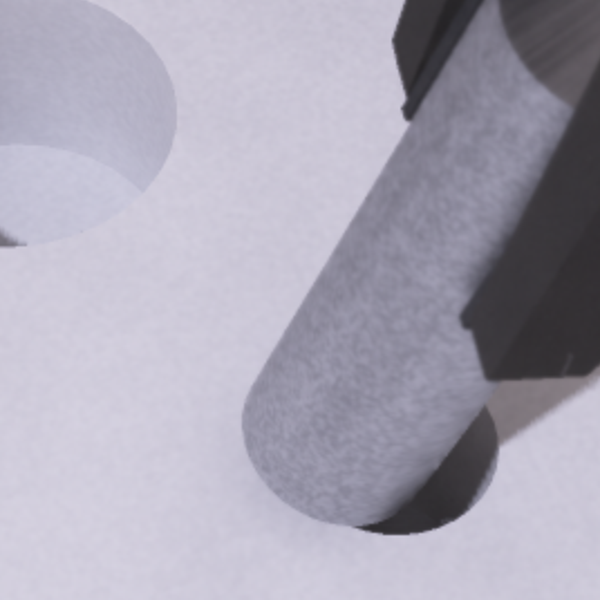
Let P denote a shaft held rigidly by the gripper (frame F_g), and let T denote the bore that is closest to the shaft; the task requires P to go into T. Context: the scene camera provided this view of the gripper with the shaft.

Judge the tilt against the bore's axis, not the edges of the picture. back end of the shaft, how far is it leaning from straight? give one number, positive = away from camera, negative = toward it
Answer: -2°

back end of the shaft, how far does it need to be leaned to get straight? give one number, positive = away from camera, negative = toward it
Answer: +2°

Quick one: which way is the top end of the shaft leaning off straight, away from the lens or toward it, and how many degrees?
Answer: Toward the lens, 2°

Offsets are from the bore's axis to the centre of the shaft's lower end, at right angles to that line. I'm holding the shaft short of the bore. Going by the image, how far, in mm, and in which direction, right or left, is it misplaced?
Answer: 4 mm, left

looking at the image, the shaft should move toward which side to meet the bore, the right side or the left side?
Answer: the right side

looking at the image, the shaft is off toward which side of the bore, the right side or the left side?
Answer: the left side

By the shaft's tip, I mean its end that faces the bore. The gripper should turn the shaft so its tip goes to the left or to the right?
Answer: So the tip goes to the right.

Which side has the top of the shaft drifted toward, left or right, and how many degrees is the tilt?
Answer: Right, 15°

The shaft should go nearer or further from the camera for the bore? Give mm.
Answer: Further, 1 mm.
